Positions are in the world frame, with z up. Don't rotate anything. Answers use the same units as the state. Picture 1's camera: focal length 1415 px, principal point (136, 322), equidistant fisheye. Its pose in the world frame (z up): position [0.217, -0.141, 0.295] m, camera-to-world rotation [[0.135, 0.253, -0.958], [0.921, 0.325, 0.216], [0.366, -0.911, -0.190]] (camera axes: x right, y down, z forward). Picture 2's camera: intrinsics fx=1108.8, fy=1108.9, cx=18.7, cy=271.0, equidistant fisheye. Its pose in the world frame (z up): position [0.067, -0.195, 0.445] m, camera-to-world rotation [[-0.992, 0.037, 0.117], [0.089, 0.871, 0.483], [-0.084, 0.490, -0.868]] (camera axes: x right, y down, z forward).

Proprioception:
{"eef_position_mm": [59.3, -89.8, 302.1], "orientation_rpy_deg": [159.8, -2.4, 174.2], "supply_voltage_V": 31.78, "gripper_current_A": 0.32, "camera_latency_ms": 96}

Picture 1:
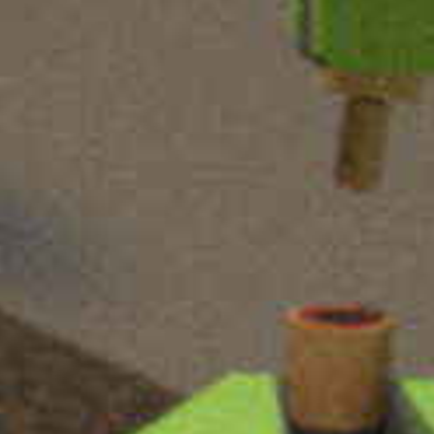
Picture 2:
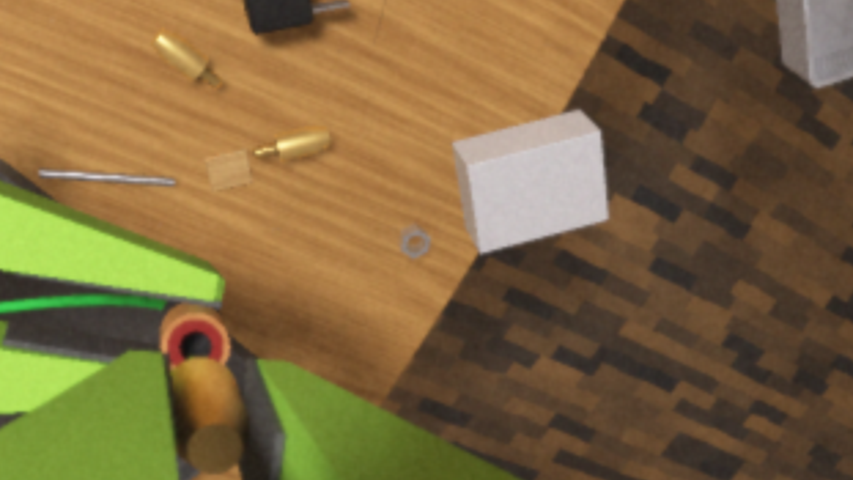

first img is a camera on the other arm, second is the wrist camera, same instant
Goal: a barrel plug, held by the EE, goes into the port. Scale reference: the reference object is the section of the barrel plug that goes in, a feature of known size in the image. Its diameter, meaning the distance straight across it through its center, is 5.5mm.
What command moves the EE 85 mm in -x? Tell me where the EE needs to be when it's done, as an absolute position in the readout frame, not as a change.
[-25.7, -89.8, 302.1]
